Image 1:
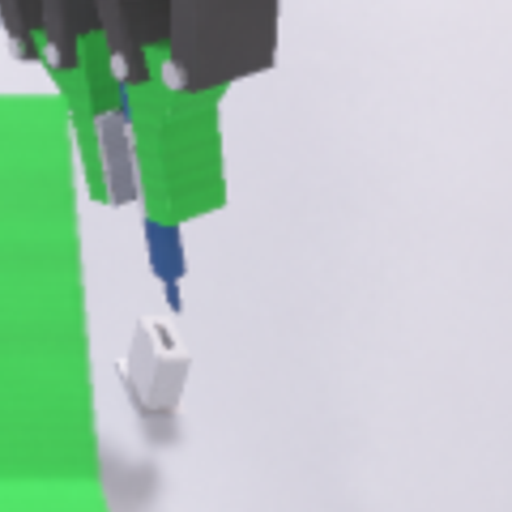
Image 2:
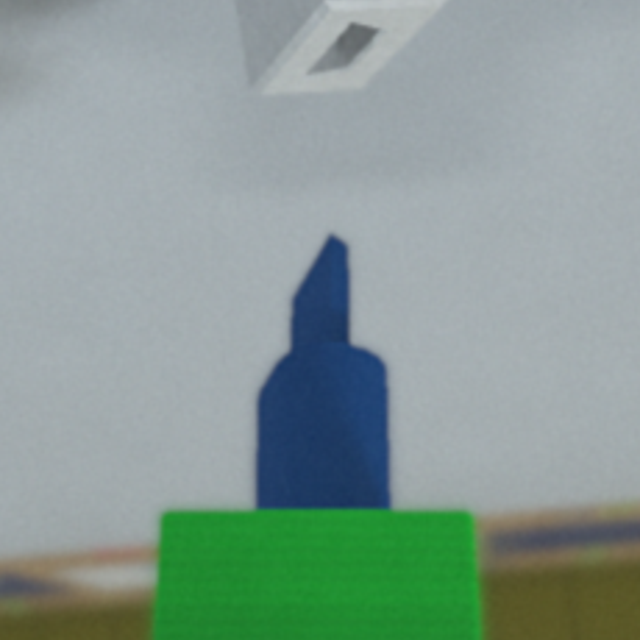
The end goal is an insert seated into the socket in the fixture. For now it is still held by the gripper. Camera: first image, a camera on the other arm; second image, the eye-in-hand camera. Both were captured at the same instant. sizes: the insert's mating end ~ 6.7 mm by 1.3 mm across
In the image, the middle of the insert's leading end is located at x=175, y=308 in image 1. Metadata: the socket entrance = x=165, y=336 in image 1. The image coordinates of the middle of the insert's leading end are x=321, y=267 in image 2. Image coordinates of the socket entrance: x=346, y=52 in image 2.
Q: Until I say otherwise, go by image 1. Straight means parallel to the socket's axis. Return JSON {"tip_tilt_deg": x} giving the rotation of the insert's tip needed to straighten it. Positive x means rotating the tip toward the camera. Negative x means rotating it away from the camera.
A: {"tip_tilt_deg": -10}
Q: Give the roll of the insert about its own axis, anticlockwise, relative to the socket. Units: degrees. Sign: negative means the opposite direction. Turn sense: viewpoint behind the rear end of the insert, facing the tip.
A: -3
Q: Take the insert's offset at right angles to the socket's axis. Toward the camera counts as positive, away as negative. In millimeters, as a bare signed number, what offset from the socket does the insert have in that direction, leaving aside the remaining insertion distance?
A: 5
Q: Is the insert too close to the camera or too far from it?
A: Too close
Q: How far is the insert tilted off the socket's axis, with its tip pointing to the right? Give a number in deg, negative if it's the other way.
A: 23
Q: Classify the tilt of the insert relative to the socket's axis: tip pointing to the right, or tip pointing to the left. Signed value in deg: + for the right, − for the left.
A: 23
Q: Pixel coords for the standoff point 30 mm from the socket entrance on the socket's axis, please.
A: x=199, y=211
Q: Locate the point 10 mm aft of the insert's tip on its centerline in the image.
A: x=166, y=259
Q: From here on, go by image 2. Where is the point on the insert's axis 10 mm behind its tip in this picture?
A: x=321, y=429
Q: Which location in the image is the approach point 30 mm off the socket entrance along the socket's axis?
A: x=445, y=622
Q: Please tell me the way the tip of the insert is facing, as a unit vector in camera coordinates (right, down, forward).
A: [0.00, -0.83, 0.56]
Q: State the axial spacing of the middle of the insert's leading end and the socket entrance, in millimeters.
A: 10
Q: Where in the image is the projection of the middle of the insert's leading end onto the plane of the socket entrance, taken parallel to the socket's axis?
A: x=290, y=81
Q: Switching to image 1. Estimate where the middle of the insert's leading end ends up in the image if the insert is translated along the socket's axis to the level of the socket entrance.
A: x=163, y=350
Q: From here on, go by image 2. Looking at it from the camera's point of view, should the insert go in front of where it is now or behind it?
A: front
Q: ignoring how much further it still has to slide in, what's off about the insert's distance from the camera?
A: it's too far
